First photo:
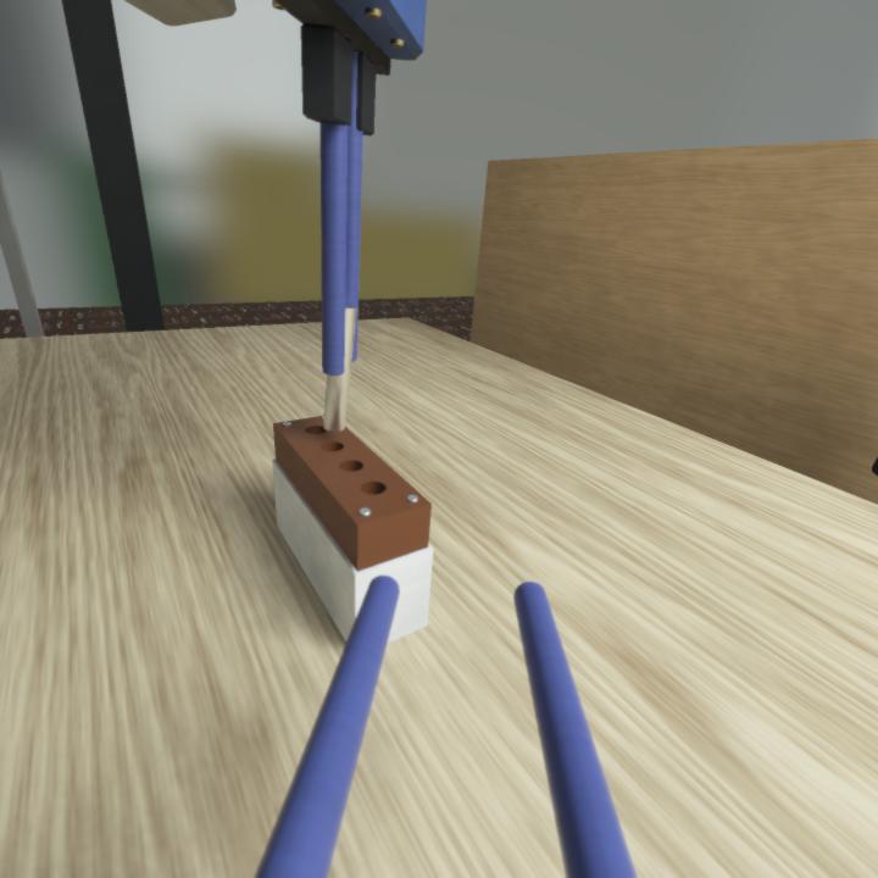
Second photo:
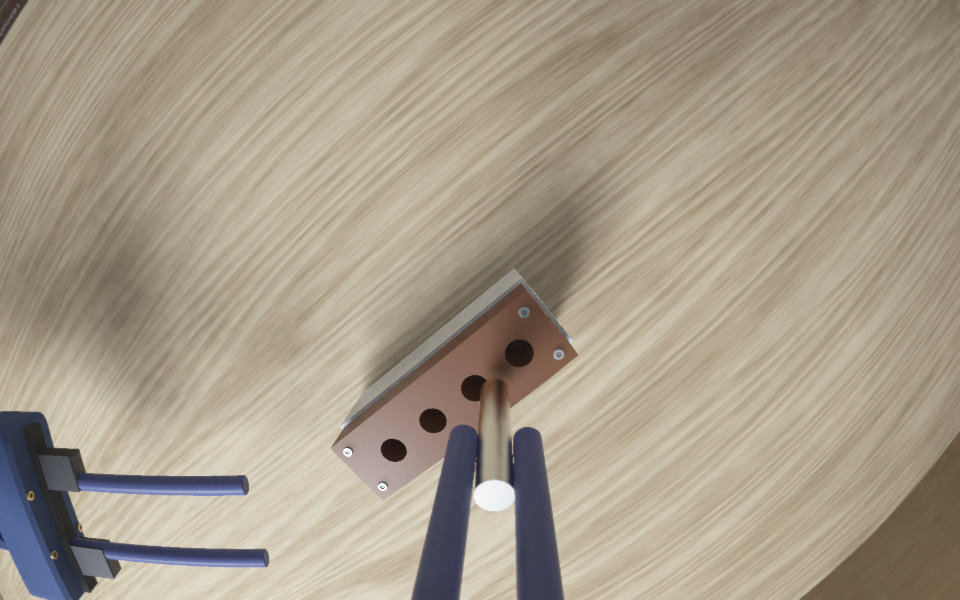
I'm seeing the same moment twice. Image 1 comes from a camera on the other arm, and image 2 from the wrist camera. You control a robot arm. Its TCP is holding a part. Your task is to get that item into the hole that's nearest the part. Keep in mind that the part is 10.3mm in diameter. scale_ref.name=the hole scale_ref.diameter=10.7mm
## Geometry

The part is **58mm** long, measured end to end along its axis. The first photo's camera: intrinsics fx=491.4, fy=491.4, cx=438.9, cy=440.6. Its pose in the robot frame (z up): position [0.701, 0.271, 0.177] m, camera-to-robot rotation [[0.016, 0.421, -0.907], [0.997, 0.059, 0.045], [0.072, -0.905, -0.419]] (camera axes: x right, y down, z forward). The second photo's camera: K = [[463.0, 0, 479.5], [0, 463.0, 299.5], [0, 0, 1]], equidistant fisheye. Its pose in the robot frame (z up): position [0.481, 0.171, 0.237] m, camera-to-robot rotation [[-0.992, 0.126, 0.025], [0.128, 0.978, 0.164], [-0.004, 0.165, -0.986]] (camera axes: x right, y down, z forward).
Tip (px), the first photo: (333, 426)
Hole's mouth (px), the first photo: (332, 446)
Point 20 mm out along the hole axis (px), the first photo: (331, 406)
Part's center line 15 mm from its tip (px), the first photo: (336, 397)
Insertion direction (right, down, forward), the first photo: [-0.07, 0.91, 0.42]
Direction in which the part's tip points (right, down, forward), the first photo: [-0.18, 0.88, 0.45]
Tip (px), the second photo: (494, 391)
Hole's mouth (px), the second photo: (475, 388)
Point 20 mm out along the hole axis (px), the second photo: (474, 409)
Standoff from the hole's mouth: 7 mm
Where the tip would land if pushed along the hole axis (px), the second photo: (494, 384)
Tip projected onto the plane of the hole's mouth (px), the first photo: (334, 440)
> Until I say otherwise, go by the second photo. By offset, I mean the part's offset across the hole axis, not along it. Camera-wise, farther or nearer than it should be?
Nearer
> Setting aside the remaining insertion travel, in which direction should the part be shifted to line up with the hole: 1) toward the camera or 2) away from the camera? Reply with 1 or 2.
2
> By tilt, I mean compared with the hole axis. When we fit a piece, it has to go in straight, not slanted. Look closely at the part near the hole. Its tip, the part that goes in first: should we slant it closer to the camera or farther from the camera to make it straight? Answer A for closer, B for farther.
B
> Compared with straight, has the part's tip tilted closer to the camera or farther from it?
Closer to the camera.
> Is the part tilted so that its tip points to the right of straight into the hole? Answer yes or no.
yes
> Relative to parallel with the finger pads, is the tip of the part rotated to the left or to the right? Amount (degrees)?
1° left
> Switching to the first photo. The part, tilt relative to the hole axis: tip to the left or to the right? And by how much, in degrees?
6° left
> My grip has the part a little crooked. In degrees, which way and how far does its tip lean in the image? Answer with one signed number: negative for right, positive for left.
6°
